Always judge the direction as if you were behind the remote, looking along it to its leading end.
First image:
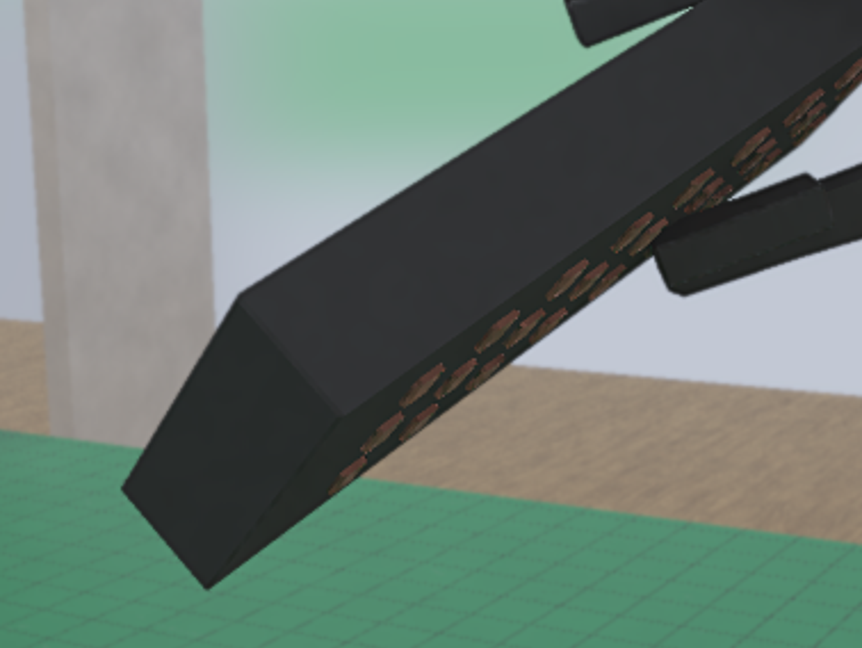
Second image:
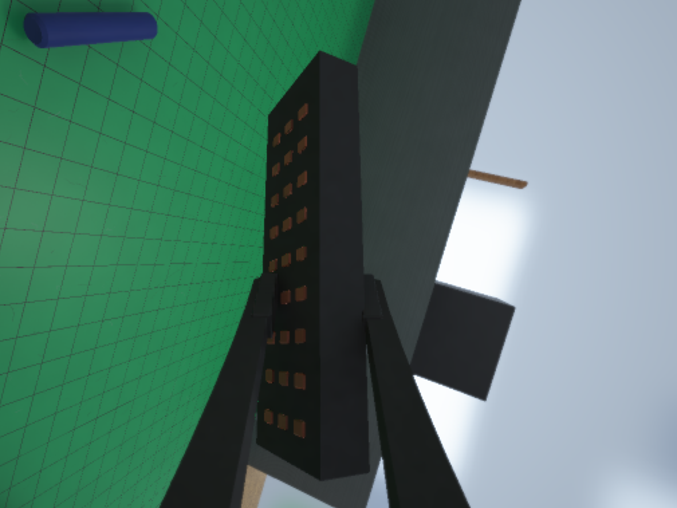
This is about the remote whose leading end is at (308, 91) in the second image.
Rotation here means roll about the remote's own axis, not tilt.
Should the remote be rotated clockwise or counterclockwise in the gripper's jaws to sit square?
counterclockwise
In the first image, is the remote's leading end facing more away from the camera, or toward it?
toward
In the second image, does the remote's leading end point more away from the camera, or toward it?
away
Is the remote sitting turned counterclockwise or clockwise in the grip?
clockwise
